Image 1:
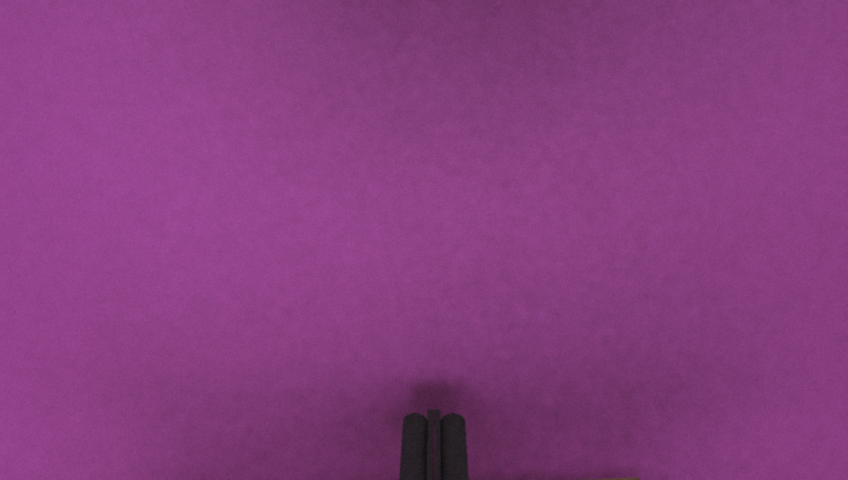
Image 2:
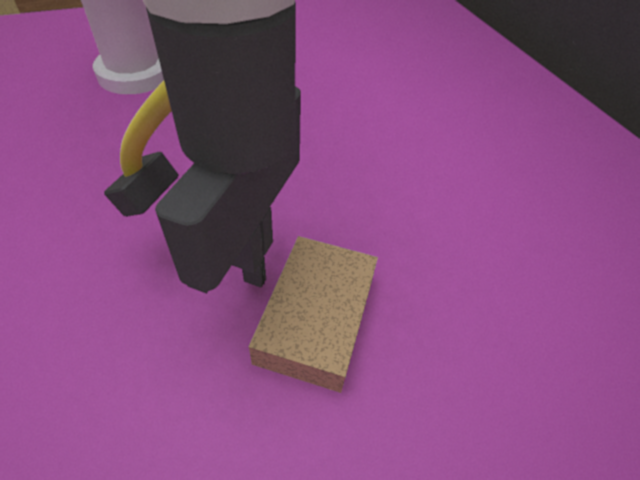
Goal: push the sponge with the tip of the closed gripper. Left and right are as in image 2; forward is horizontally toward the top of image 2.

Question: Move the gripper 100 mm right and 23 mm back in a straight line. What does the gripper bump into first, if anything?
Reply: The sponge
